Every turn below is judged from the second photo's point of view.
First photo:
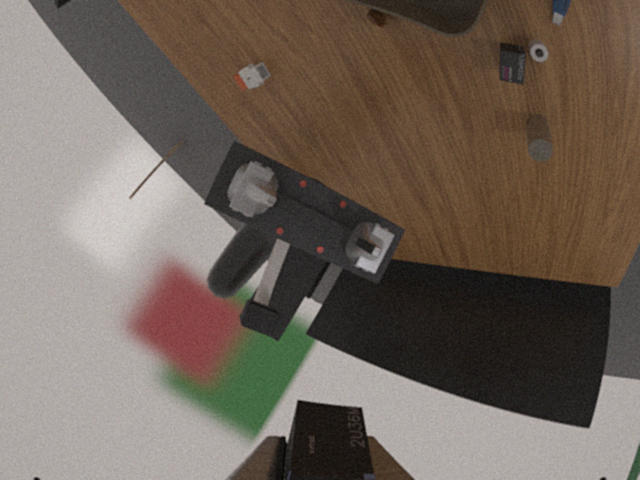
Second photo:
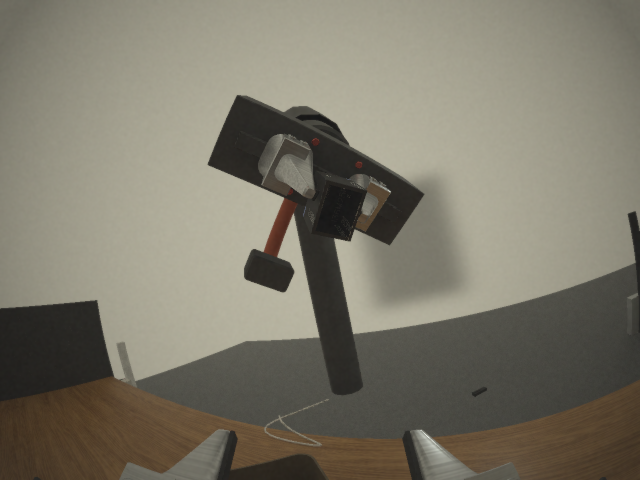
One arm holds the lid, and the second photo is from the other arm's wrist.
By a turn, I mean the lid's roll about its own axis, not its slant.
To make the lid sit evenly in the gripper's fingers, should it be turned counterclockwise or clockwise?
clockwise

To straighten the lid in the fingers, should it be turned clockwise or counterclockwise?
clockwise
